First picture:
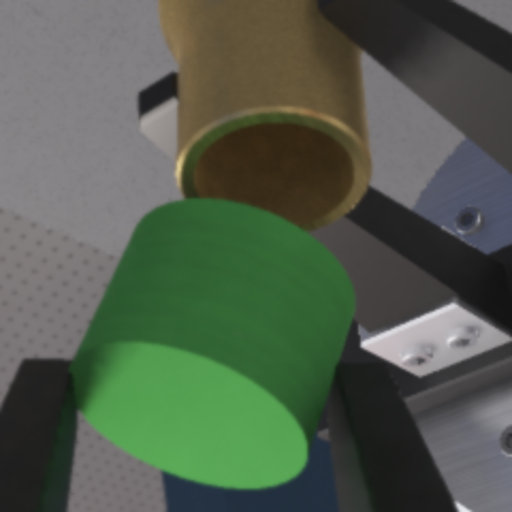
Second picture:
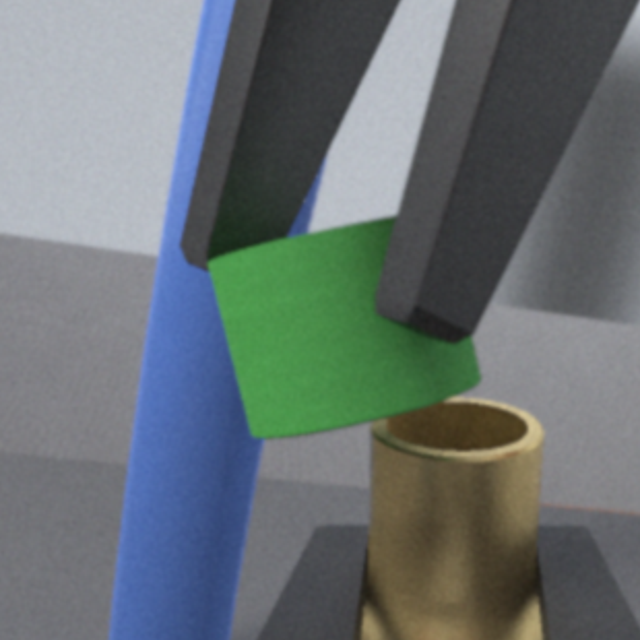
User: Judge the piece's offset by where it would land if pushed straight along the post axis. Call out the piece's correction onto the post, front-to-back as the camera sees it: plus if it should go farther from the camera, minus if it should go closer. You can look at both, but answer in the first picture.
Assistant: -11.2 mm

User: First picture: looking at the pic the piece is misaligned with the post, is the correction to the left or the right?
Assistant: to the right

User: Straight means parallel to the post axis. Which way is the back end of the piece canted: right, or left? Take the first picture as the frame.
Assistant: It's canted left.

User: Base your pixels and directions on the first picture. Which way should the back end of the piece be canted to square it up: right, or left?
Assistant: It should be canted right.
